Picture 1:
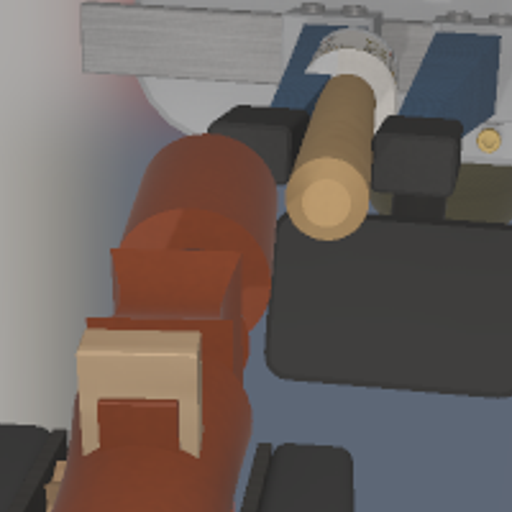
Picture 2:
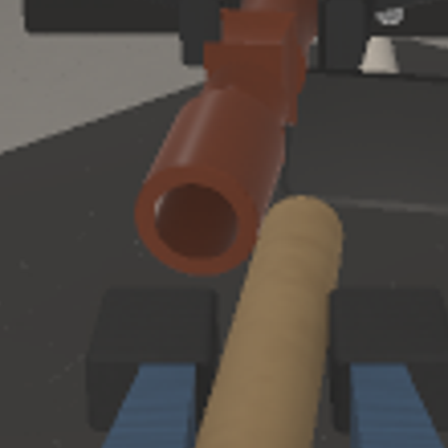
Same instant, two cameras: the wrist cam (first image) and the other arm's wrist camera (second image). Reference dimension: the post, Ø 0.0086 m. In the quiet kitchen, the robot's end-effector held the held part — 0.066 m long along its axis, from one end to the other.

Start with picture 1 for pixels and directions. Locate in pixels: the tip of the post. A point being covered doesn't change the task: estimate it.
(326, 203)

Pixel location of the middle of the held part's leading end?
(209, 198)

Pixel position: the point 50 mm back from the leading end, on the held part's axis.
(151, 475)

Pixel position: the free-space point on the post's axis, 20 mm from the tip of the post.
(315, 254)

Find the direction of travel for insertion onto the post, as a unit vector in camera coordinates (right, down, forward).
[0.02, -0.33, 0.94]

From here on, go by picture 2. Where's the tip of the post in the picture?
(303, 228)

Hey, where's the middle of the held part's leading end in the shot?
(196, 222)

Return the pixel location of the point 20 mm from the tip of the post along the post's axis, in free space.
(316, 169)

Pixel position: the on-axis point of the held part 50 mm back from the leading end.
(267, 46)

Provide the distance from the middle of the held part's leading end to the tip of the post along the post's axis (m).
0.001 m

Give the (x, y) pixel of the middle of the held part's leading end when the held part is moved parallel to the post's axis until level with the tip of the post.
(194, 226)

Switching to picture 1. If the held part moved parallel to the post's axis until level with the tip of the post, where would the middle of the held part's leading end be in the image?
(211, 195)

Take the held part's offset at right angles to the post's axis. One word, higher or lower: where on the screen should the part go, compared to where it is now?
lower

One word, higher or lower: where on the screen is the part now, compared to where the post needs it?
higher

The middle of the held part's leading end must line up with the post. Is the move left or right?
Right

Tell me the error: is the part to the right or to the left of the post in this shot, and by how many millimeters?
To the left, 12 millimeters

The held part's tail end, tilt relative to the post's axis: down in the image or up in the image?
Down

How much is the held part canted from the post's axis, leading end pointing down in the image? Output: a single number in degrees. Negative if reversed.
-8.9
